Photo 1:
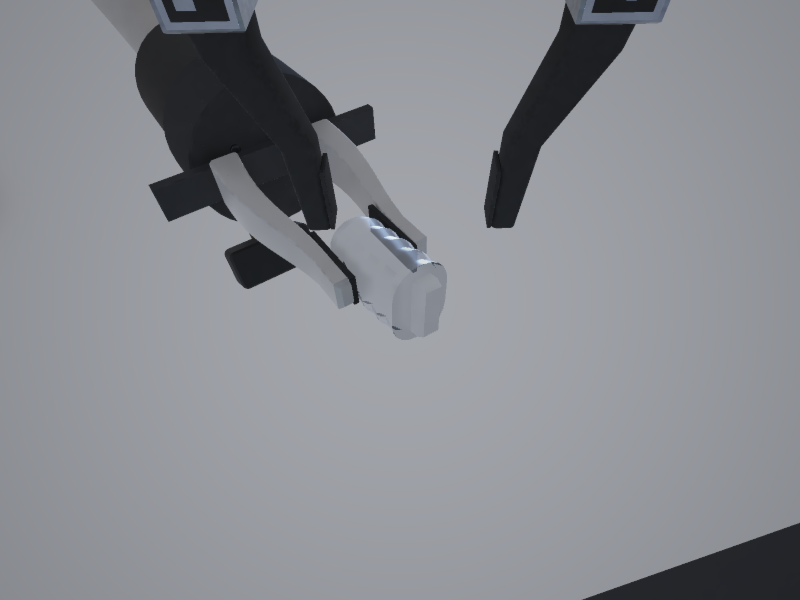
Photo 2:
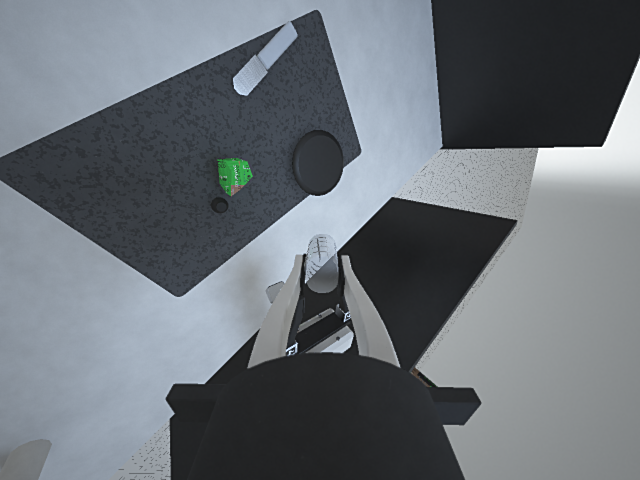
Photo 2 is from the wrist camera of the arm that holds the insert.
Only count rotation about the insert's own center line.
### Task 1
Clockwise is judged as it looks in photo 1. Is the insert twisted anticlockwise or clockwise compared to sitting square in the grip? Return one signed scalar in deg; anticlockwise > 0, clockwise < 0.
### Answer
-9

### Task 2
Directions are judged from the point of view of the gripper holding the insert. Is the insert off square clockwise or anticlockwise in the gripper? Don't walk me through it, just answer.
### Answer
anticlockwise

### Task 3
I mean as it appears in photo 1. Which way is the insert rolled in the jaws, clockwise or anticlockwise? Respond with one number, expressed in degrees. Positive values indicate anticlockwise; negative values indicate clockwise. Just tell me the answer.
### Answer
-9

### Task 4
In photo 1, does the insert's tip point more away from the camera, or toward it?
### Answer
toward

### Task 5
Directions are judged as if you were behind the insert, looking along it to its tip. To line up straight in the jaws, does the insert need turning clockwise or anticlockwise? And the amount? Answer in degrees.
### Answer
clockwise, 9 degrees
